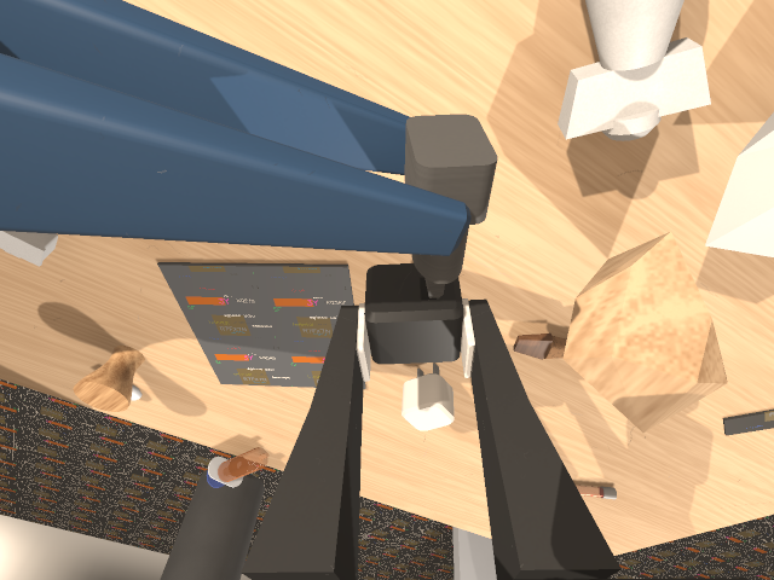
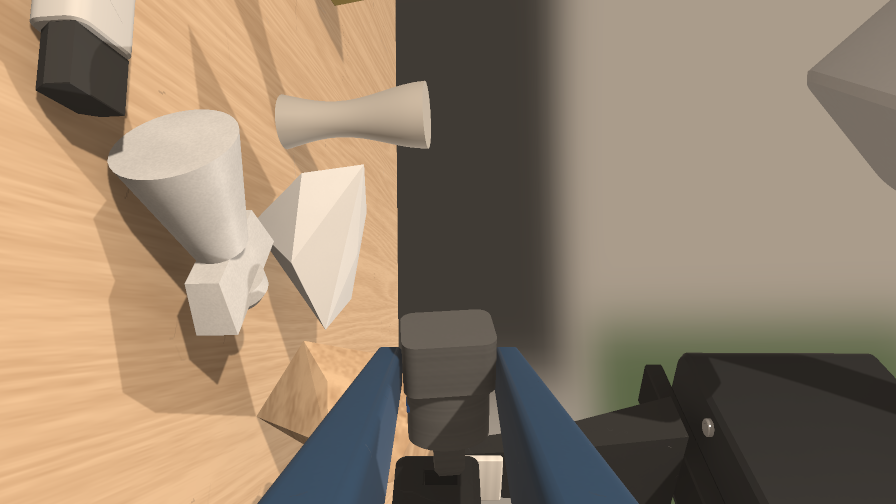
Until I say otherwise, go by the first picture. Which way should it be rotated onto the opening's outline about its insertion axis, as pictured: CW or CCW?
CW
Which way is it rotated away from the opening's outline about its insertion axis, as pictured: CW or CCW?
CCW
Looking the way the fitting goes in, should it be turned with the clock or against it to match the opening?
With it
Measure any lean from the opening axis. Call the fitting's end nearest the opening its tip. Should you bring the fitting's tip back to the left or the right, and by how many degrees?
The right, 4°
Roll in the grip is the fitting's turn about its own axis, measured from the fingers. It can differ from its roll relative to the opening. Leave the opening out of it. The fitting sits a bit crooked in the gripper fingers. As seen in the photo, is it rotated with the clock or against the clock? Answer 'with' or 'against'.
against
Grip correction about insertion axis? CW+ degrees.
+5°
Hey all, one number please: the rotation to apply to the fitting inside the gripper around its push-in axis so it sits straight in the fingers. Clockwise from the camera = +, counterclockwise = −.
5°
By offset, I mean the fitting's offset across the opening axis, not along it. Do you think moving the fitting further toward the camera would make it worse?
Yes
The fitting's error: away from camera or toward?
Toward the camera.
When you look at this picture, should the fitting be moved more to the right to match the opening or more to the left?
left
